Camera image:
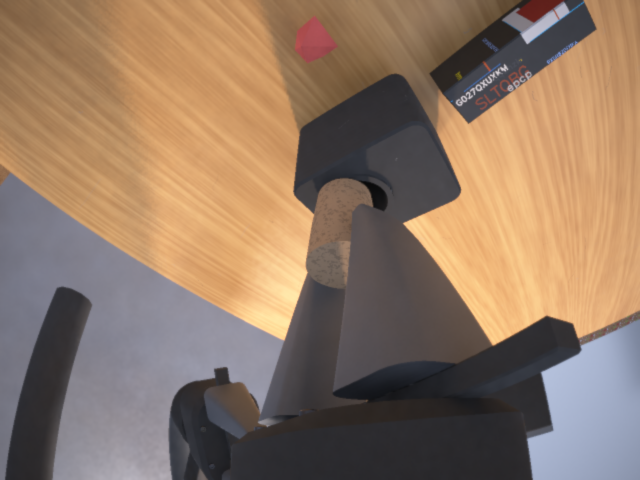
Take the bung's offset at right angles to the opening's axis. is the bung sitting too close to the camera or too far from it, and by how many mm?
too close to the camera, 4.4 mm
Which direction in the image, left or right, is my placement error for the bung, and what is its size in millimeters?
Left, 6.0 mm
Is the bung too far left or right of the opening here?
left
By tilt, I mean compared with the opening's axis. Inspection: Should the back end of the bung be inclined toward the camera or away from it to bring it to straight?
The back end should be inclined 3° away from the camera.
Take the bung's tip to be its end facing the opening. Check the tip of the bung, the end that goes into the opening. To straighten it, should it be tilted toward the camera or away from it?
Toward the camera
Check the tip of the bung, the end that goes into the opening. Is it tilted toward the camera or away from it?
Away from it
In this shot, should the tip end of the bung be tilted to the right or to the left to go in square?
It should be tilted to the left.
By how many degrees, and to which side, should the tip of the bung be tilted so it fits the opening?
2° to the left
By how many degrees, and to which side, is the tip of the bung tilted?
2° to the right
